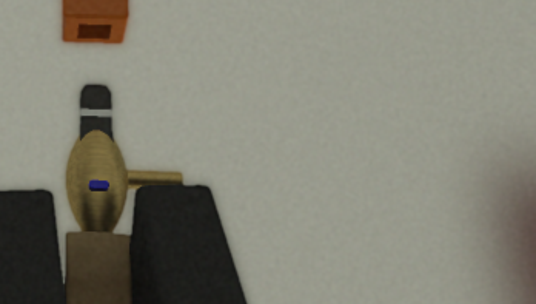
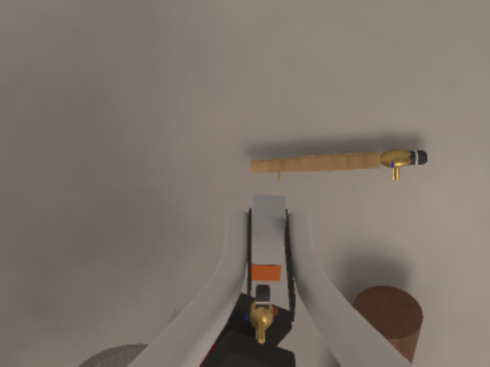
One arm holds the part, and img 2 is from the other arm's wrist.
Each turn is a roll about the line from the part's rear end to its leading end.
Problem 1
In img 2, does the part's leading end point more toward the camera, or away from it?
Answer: Toward

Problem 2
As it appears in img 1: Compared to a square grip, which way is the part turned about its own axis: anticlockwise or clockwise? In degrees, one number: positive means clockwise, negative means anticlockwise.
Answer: -2

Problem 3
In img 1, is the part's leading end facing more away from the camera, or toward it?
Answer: Away
